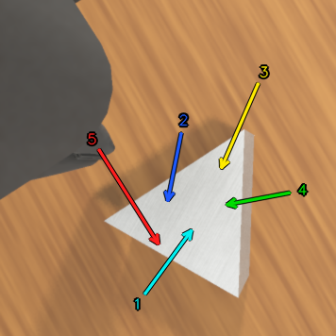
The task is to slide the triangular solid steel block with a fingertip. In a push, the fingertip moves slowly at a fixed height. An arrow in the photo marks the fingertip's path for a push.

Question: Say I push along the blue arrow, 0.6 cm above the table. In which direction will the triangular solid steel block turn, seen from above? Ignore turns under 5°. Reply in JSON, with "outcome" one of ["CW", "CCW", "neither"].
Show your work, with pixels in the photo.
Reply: The push goes from [181, 133] to [167, 200].
In the photo, it goes mostly down.
The center of mass is at [205, 210]. Projected to the push's height, it's at [210, 208].
The push's line passes left of the center of mass.
Pushing down, left of the center of mass, turns it counterclockwise.
Answer: {"outcome": "CCW"}
